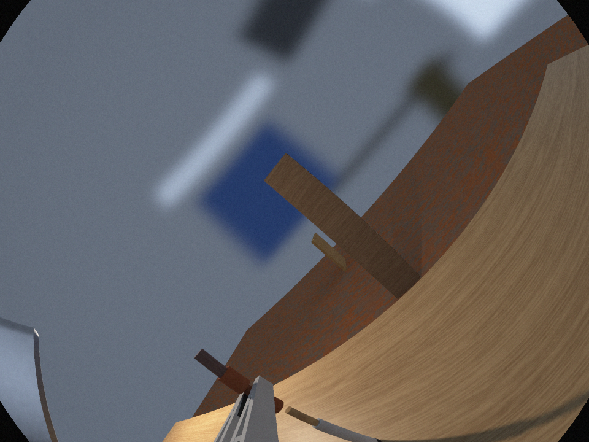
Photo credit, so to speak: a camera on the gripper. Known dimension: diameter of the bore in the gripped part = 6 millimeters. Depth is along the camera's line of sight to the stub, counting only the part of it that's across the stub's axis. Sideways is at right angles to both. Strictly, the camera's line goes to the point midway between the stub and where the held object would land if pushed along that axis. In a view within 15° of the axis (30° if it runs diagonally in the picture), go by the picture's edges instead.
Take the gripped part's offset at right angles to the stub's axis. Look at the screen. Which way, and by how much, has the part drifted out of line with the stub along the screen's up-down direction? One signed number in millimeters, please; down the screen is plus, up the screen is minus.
+1.4 mm
